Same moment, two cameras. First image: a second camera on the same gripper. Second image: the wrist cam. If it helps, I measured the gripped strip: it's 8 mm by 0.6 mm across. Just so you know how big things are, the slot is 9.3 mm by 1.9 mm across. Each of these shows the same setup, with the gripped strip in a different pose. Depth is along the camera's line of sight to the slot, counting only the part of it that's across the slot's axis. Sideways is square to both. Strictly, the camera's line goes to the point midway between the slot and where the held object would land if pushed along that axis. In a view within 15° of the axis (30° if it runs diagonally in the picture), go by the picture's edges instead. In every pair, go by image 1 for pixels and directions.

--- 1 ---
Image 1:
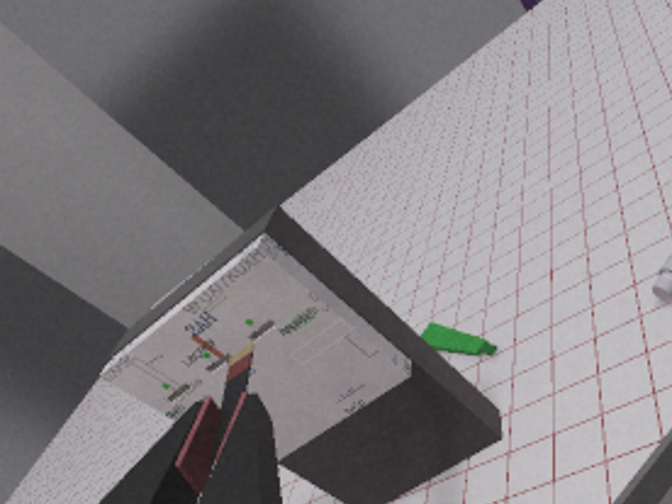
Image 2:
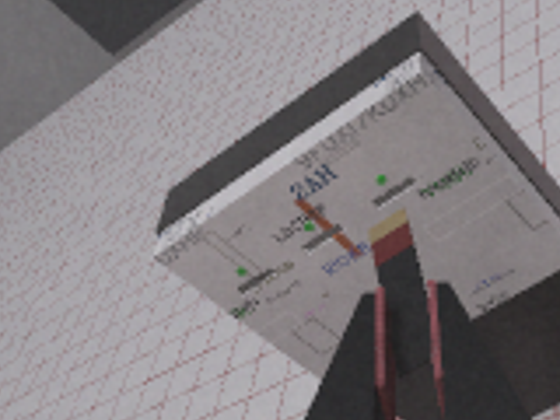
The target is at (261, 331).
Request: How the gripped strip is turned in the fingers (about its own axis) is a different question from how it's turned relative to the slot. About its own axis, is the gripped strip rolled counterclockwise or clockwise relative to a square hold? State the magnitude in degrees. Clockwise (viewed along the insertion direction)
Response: counterclockwise, 25 degrees
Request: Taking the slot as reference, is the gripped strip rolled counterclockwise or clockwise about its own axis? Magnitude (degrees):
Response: clockwise, 3 degrees

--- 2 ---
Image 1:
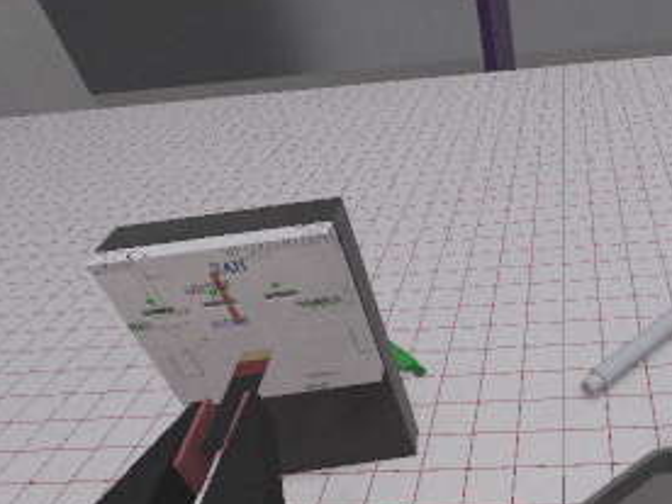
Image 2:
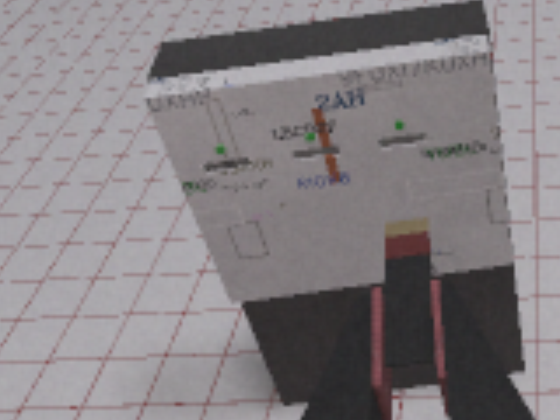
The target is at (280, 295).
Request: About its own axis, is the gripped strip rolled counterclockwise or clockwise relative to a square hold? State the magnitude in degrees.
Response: 0 degrees
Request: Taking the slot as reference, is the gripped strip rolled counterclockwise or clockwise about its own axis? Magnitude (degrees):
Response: 0 degrees

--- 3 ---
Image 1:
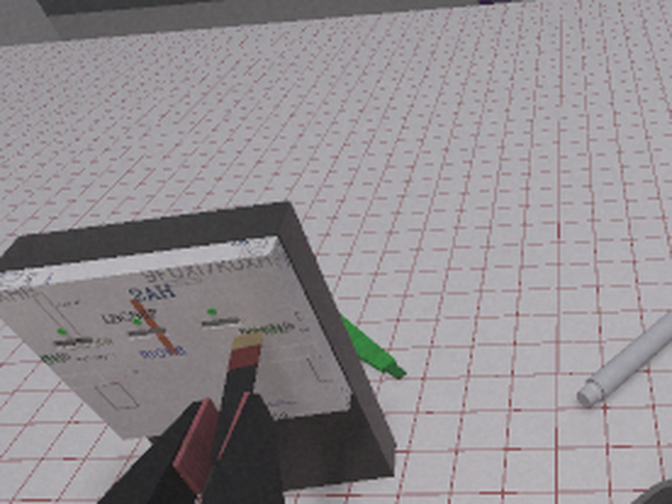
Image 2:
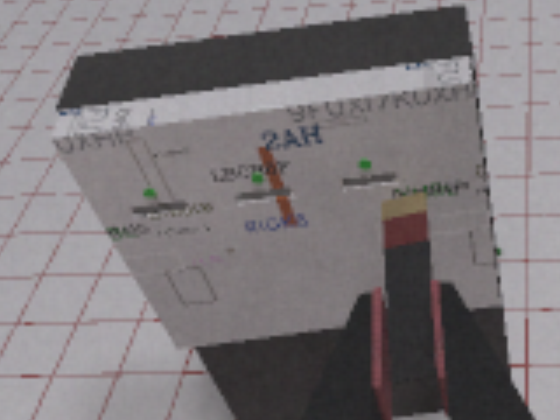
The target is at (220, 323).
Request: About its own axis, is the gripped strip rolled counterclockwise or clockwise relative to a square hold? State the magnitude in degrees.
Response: counterclockwise, 9 degrees
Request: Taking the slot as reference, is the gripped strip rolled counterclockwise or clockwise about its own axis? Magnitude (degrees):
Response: counterclockwise, 9 degrees

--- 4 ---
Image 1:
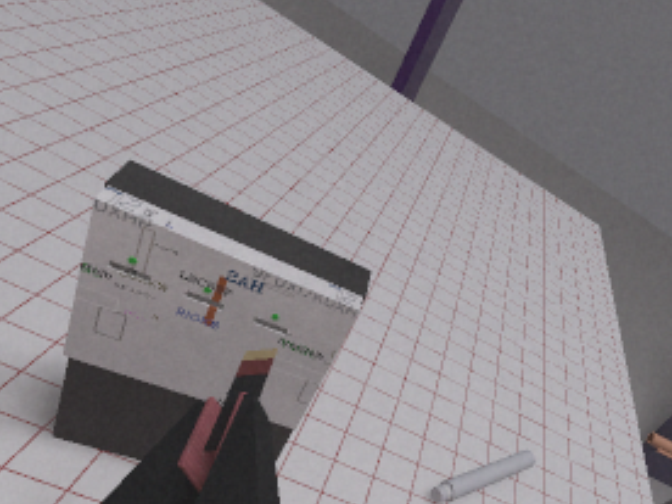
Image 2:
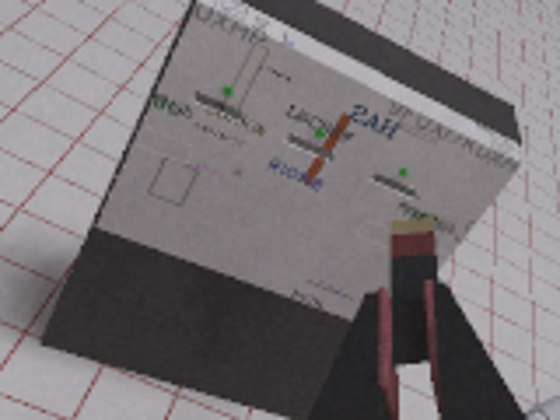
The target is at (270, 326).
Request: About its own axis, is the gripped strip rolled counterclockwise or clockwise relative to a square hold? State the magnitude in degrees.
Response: clockwise, 3 degrees
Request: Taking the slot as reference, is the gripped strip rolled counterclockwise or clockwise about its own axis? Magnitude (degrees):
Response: counterclockwise, 36 degrees
